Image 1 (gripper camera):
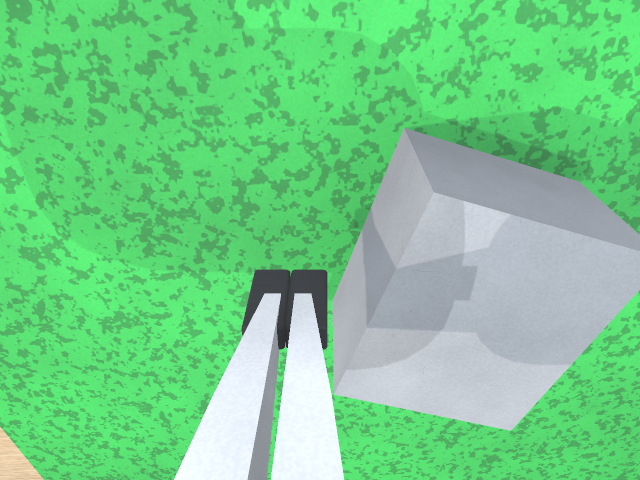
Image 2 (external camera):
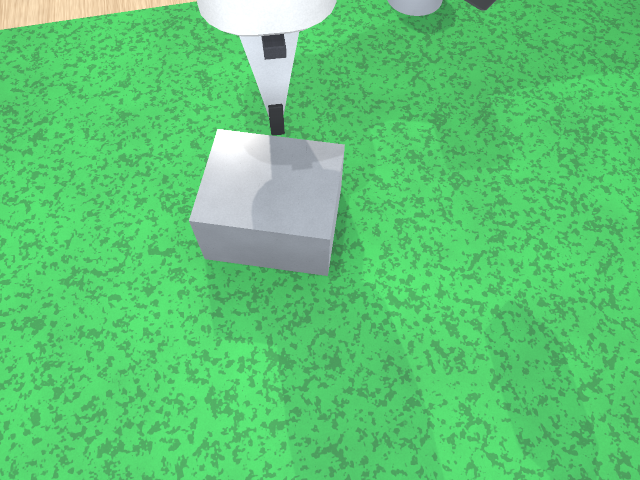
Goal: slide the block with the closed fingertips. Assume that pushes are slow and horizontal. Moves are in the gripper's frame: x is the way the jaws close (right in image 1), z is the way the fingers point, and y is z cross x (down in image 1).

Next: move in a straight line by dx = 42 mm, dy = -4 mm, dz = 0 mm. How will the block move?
It slides, and turns clockwise by about 15° (seen from above).

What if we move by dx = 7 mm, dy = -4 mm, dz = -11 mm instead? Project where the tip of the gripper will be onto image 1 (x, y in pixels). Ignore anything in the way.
(315, 293)

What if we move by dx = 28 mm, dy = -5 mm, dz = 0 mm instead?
(391, 266)
